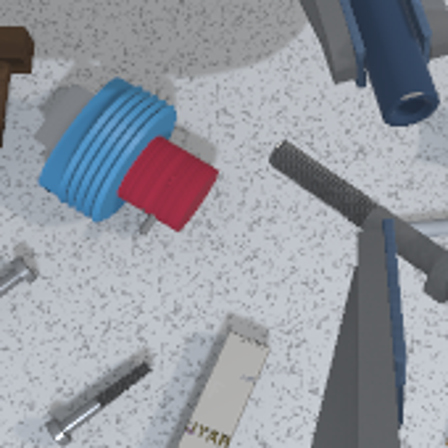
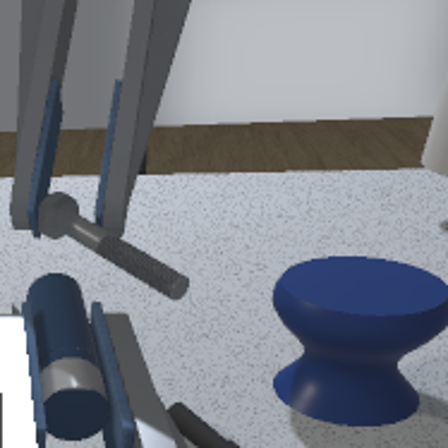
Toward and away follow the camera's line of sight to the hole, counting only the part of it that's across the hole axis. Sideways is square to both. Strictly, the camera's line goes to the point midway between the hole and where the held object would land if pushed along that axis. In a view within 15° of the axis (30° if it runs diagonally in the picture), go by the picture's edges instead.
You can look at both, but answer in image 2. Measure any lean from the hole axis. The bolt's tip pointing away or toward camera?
away

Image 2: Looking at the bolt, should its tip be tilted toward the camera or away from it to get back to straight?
toward

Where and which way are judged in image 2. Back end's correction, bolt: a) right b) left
a

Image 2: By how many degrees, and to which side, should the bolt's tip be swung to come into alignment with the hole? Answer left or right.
31 degrees, left

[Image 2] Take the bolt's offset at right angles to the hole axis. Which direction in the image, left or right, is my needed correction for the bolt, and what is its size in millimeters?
Left, 26 mm

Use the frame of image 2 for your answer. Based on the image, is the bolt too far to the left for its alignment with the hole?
No
